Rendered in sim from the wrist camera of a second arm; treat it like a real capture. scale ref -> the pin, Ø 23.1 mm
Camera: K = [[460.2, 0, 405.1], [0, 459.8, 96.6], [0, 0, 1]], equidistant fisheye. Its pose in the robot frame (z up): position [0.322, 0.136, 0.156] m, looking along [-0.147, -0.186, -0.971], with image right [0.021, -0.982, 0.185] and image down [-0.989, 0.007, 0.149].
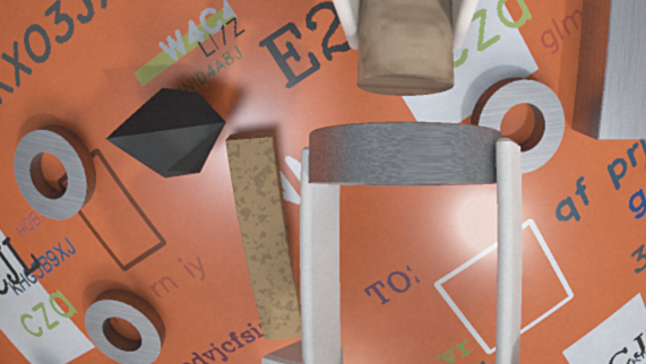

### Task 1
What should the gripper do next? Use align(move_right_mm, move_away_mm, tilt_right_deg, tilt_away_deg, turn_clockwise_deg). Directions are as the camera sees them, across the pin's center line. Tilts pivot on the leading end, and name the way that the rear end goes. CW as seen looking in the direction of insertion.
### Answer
align(0.0, 0.0, 0, 0, 0)
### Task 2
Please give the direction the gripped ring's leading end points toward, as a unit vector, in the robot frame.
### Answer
[0.94, -0.04, -0.34]
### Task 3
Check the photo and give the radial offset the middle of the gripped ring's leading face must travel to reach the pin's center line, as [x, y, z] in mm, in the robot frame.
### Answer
[0.0, 0.0, 0.0]
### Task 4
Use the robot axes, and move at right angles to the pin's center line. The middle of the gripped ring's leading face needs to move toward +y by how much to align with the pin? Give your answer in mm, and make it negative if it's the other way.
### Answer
0.0
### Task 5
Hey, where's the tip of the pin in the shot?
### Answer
x=405, y=86
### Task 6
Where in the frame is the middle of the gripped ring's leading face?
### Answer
x=405, y=135
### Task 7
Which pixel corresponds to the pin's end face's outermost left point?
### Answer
x=357, y=86
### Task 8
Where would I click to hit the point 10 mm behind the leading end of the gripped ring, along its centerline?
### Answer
x=405, y=178
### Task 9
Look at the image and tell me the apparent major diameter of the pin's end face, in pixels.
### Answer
97
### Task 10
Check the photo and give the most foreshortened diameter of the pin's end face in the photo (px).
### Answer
22
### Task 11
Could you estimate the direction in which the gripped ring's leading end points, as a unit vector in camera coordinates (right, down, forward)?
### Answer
[0.00, -0.98, 0.20]
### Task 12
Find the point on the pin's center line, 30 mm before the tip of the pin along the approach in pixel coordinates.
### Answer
x=405, y=213
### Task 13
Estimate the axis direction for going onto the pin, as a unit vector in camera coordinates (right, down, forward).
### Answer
[0.00, -0.98, 0.20]
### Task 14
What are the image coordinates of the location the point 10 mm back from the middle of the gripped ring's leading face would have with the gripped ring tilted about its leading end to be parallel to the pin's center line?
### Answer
x=405, y=178
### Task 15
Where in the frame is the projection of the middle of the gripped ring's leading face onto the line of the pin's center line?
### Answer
x=405, y=135
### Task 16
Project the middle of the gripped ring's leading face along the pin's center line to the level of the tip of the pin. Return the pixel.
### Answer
x=405, y=86
